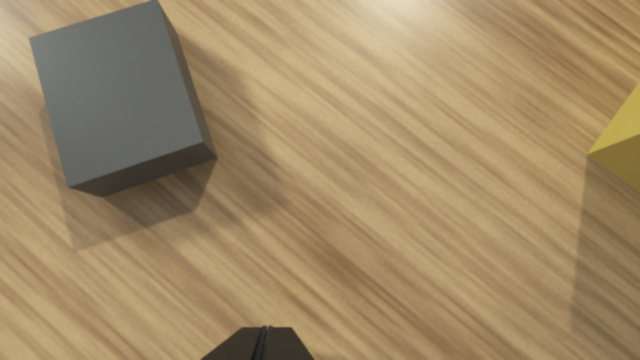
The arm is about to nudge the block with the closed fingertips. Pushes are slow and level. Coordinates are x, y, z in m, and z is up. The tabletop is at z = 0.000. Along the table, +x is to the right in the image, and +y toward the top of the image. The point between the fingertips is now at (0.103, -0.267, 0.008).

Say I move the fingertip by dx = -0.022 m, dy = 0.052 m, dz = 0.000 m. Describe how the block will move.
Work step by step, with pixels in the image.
The push goes from (267, 339) to (183, 123).
In the image, it goes mostly up.
The center of mass is at (128, 101).
The push's line passes right of the center of mass.
Pushing up, right of the center of mass, turns it counterclockwise.
Answer: It slides, and turns counterclockwise by about 10° (seen from above).

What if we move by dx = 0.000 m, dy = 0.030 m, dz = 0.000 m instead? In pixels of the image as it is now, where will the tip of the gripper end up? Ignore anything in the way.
(270, 209)

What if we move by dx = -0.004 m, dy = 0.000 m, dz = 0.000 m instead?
(250, 339)
